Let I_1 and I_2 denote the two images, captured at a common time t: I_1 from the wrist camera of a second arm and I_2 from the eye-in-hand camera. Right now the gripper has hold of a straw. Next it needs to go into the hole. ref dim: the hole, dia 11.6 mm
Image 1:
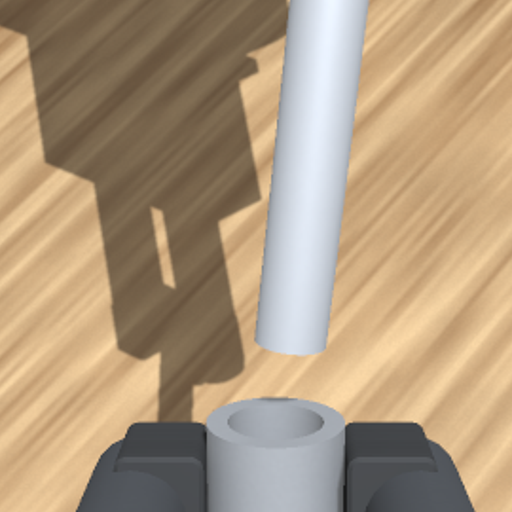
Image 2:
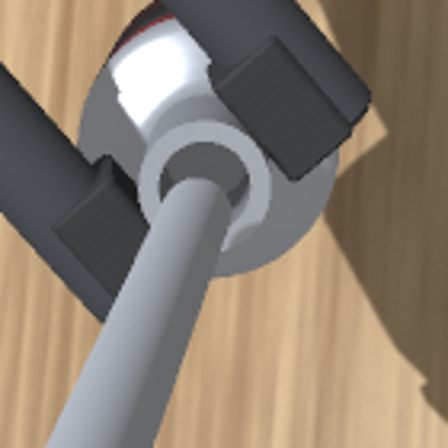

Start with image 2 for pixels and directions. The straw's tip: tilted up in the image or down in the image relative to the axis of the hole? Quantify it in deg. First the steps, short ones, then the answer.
Tip at [196, 212]
50 mm back along its center line: [152, 320]
If it were straight, that would be at [189, 288]
The difference has a component of 32.3 px down in the image
At about 9.68 px/mm, that's 32.3 / 9.68 = 3.3 mm
Its back end leans asin(3.3 / 50) = 4° that way, so its tip points up in the image
Answer: 4° up
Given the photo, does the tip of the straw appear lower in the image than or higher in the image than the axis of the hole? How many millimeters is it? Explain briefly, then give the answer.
Tip at [196, 212], hole at [204, 187]
Gap along the axis ≈ 9.7 mm
Pushed straight in, it lands at [198, 200]
Its miss has a component of 13.2 px down in the image
Scale that way ≈ 7.92 px/mm
Offset = 13.2 / 7.92 = 1.7 mm
Answer: 1.7 mm lower
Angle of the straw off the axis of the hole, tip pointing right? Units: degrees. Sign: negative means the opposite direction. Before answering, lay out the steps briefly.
Tip at [196, 212]
50 mm back along its center line: [152, 320]
If it were straight, that would be at [189, 288]
The difference has a component of 36.4 px left
At about 9.78 px/mm, that's 36.4 / 9.78 = 3.7 mm
Its back end leans asin(3.7 / 50) = 4° that way, so its tip points right
Answer: 4
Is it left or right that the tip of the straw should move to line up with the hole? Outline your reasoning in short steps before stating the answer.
Tip at [196, 212], hole at [204, 187]
Gap along the axis ≈ 9.7 mm
Pushed straight in, it lands at [198, 200]
Its miss has a component of 6.3 px left
Scale that way ≈ 7.92 px/mm
Offset = 6.3 / 7.92 = 0.8 mm
Answer: right
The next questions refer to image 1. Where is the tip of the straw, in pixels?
[290, 343]
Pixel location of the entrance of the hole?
[275, 421]
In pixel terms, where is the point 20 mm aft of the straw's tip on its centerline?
[309, 176]
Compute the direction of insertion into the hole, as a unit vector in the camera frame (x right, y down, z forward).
[0.00, 0.93, 0.36]
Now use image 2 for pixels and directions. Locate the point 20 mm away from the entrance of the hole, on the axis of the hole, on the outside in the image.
[202, 212]
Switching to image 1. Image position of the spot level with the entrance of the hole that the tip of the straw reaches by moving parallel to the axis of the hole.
[289, 419]
